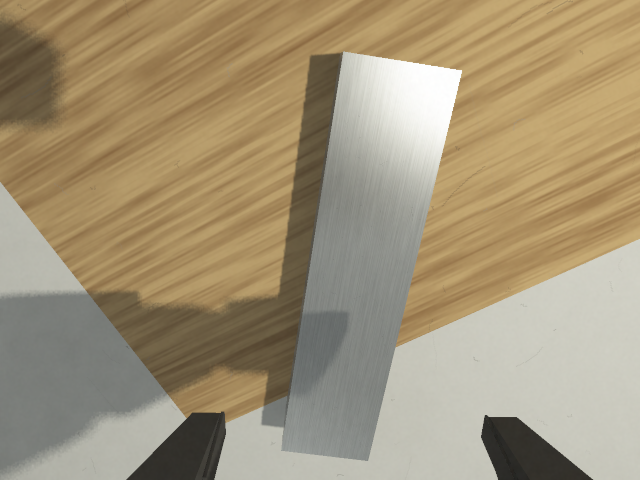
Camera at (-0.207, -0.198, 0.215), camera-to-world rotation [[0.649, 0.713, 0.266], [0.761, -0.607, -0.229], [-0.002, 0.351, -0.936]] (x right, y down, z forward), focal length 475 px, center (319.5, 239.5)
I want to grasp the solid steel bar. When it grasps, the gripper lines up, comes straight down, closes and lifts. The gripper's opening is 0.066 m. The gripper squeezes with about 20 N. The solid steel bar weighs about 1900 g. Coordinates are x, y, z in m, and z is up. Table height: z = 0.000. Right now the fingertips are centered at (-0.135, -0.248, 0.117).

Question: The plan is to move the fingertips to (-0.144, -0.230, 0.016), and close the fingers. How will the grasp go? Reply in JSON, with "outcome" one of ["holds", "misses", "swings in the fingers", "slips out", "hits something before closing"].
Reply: {"outcome": "swings in the fingers"}

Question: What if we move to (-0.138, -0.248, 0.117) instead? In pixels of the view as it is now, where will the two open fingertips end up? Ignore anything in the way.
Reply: (217, 415) and (476, 419)
